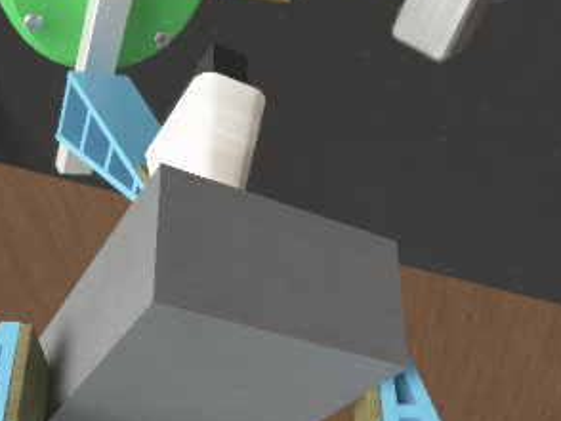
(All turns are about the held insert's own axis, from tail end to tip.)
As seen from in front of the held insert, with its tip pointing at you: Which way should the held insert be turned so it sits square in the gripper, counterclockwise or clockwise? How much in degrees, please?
clockwise, 28°
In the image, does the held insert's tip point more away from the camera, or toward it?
away
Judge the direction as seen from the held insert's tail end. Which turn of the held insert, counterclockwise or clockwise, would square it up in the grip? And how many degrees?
counterclockwise, 28°
